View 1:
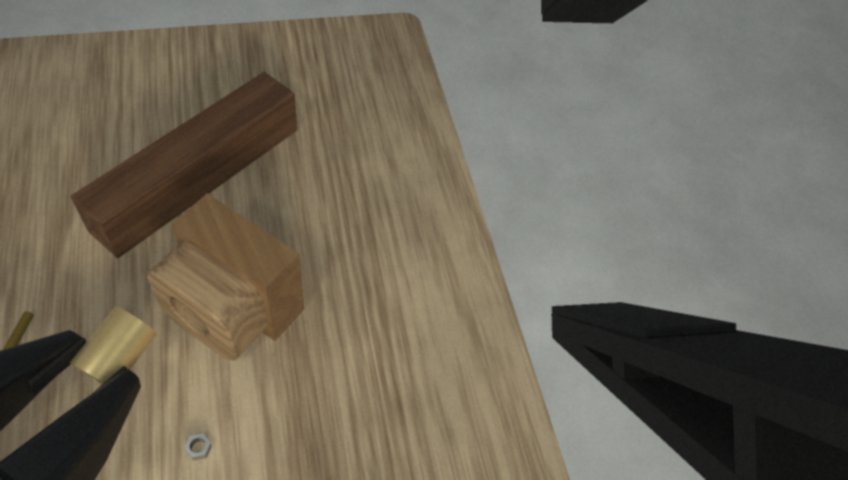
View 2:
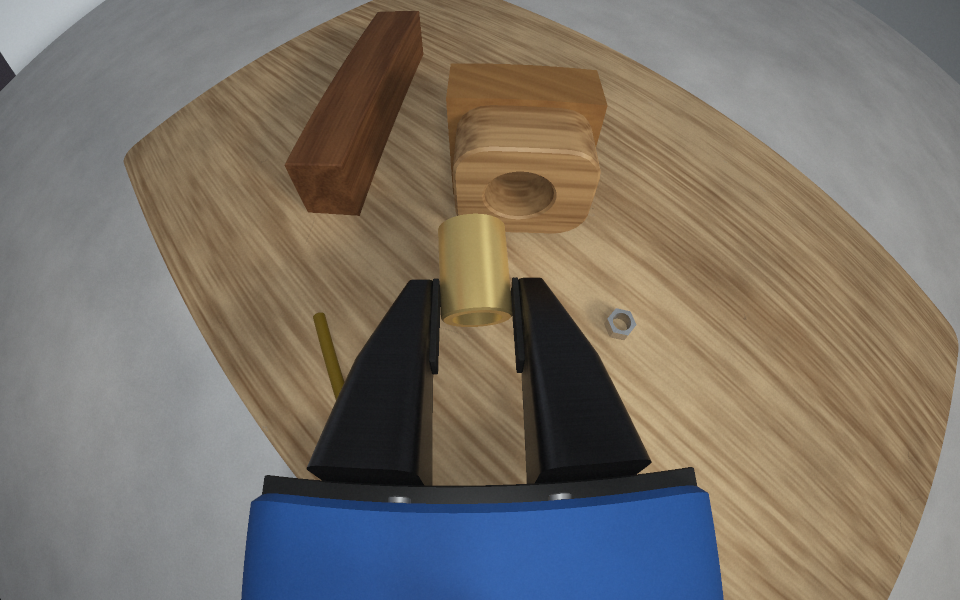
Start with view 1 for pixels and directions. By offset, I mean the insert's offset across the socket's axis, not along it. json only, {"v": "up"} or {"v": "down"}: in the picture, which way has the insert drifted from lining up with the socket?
{"v": "up"}
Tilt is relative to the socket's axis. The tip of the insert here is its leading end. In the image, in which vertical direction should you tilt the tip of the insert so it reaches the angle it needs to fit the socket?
Down
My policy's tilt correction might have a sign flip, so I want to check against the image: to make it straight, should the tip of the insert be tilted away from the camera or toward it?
The tip should be tilted away from the camera.
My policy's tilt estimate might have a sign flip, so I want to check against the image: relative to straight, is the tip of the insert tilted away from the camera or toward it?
The tip is tilted toward the camera.
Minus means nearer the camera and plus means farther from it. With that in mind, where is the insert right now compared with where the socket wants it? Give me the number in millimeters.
+6.8 mm
